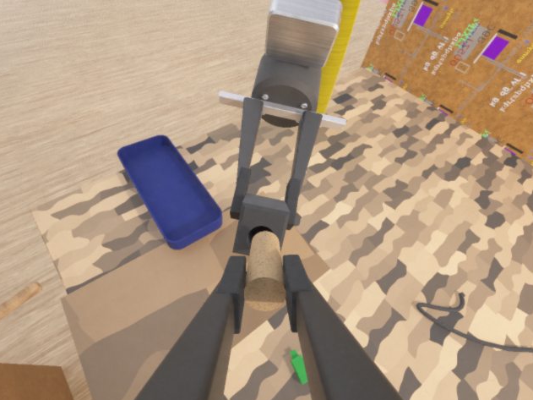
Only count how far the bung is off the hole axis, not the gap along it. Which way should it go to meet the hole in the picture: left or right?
Left

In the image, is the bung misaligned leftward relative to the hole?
No

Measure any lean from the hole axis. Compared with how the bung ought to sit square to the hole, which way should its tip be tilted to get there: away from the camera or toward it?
Away from the camera
